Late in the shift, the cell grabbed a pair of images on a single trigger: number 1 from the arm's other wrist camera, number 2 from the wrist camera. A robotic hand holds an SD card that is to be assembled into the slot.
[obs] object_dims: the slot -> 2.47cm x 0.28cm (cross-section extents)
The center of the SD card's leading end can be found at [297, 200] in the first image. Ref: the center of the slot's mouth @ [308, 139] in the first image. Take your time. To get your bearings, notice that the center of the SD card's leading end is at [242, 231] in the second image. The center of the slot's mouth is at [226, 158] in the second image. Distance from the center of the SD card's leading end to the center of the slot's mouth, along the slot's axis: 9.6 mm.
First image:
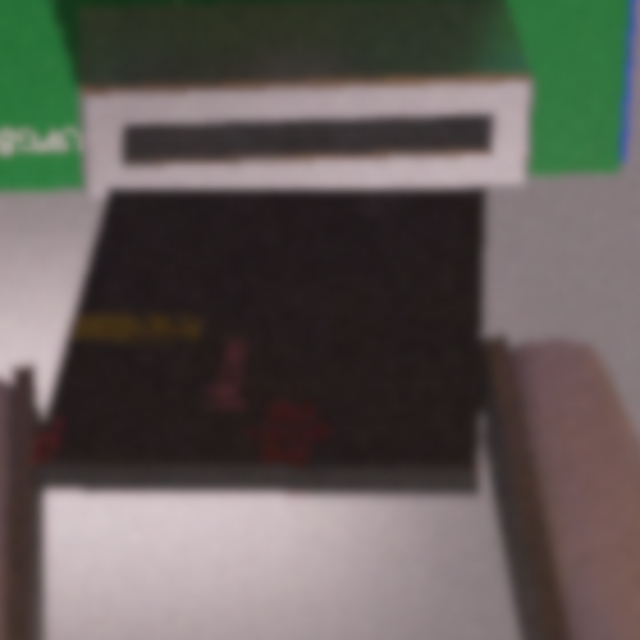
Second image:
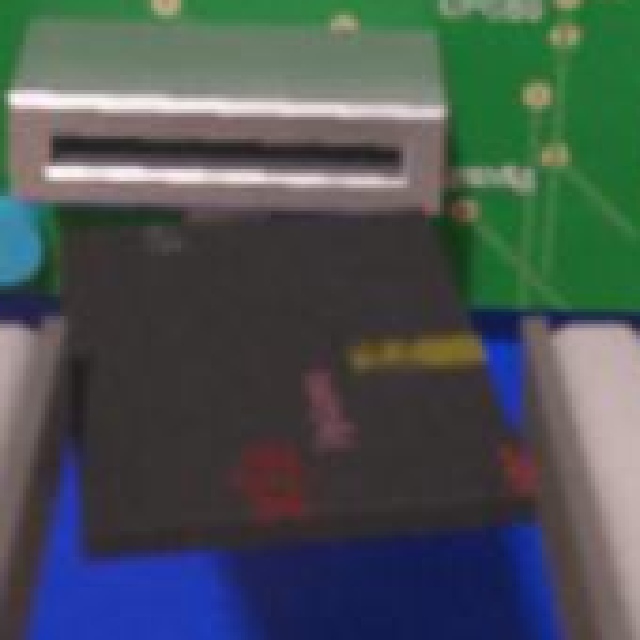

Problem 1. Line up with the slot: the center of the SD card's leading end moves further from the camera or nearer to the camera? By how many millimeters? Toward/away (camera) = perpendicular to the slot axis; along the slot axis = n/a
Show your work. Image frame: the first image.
The first image: leading end at [297, 200], slot at [308, 139]
The second image: leading end at [242, 231], slot at [226, 158]
Let g be the gap along the axis, d the offset away from the first image's camera, and s the offset to the right in the first image
s ≈ -1.3 mm
In the first image it looks 3.7 mm out along the axis: 0.44 g + 0.9 d + 0.01 s = 3.7
In the second image it looks 4.7 mm out along the axis: 0.46 g - 0.87 d + 0.16 s = 4.7
Solving: g = 9.6 mm, d = -0.6 mm
Answer: Further, 0.6 mm
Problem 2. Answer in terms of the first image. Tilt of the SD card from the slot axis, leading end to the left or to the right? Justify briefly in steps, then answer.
Leading end at [297, 200]
30 mm back along its center line: [257, 459]
If it were straight, that would be at [336, 454]
The difference has a component of 79.4 px to the left
At about 18.51 px/mm, that's 79.4 / 18.51 = 4.3 mm
Its tail end leans asin(4.3 / 30) = 8° that way, so its leading end points to the right
Answer: Right
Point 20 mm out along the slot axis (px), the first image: [332, 284]
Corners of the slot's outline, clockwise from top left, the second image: [48, 135], [405, 146], [403, 182], [48, 170]
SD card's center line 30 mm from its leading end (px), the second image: [308, 505]
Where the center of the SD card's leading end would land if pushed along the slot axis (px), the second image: [246, 164]
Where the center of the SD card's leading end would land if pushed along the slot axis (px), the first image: [287, 134]
